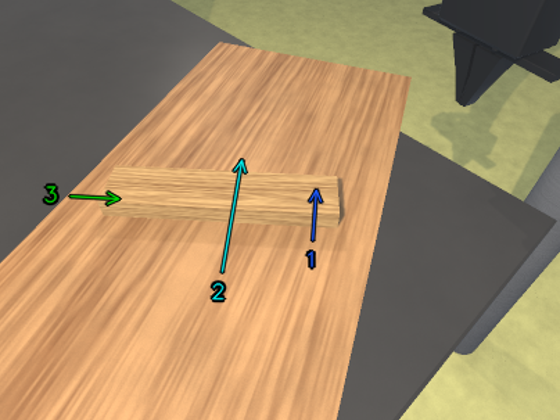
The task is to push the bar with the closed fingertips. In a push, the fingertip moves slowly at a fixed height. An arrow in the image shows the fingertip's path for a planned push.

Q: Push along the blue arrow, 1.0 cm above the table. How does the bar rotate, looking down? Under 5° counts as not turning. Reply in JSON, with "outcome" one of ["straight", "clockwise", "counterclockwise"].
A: {"outcome": "counterclockwise"}
